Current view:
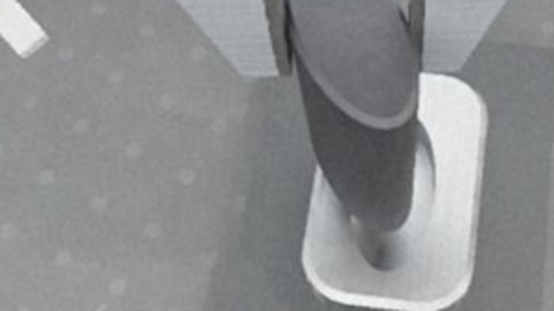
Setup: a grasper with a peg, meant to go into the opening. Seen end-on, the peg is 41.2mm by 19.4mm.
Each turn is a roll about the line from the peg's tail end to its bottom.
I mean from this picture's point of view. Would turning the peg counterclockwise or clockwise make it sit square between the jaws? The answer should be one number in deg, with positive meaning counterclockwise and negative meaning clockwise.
-22
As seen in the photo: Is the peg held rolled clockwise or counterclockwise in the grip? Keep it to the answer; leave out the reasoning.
Counterclockwise
